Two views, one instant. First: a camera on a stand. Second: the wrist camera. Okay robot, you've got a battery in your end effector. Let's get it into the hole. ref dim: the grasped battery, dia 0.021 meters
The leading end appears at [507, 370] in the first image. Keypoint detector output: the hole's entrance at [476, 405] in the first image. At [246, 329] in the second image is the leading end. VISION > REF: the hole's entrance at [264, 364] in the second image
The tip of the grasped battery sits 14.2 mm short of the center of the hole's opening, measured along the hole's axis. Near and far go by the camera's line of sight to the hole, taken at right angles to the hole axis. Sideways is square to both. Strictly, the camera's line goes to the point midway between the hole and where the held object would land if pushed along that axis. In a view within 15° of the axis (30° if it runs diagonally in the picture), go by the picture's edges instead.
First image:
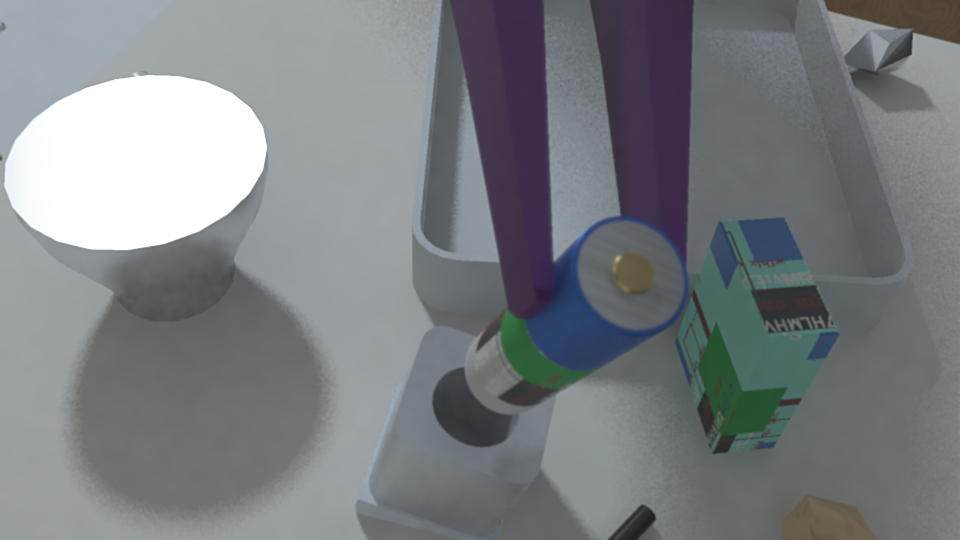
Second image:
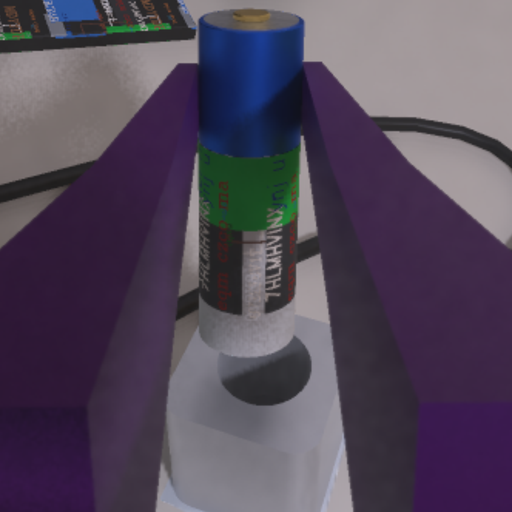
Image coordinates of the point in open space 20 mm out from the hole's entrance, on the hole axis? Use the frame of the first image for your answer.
[499, 364]

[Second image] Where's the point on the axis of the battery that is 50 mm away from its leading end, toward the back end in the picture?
[250, 114]

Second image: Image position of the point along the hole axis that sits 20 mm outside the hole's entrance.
[264, 304]

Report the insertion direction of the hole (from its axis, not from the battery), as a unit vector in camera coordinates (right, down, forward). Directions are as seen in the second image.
[0.01, 0.84, 0.54]

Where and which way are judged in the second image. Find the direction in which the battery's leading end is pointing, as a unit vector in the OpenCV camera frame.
[-0.02, 0.96, 0.27]

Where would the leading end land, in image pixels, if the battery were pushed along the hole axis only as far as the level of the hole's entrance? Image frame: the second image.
[247, 371]

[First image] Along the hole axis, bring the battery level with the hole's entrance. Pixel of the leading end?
[491, 399]

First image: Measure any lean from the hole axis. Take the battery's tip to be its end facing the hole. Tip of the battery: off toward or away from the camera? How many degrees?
Away, 15.1°

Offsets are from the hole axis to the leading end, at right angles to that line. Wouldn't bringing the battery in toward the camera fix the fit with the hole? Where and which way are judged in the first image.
Yes

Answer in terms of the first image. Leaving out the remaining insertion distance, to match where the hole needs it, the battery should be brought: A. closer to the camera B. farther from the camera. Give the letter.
A

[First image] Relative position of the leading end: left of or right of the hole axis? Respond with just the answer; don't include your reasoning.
right

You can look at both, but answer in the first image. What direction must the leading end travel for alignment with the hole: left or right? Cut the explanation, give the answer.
left

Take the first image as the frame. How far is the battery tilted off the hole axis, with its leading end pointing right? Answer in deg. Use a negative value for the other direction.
-7.8
